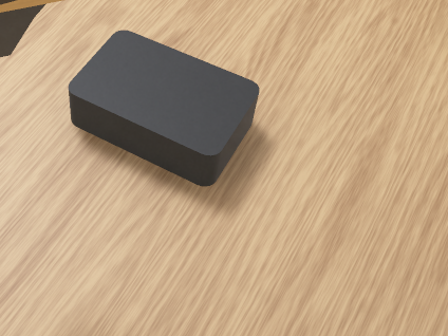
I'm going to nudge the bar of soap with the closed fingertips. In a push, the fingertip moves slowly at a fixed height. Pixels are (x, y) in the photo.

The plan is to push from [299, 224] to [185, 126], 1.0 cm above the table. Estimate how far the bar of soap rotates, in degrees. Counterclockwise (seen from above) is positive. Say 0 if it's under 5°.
0
